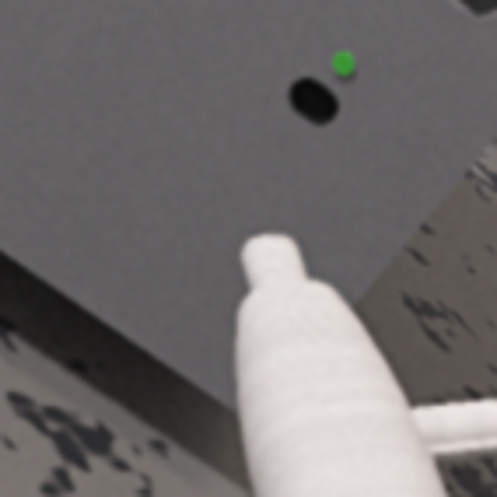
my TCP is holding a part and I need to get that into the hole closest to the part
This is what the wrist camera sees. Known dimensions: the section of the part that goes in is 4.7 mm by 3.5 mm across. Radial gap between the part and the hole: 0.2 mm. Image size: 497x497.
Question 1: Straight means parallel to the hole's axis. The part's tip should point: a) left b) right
b

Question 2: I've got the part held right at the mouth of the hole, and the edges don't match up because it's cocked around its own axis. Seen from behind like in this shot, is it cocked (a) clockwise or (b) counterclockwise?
b

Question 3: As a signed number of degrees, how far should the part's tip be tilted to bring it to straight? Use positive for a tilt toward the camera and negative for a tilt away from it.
-8.7°

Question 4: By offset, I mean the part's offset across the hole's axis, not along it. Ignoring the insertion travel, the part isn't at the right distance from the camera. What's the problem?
It's too far from the camera.
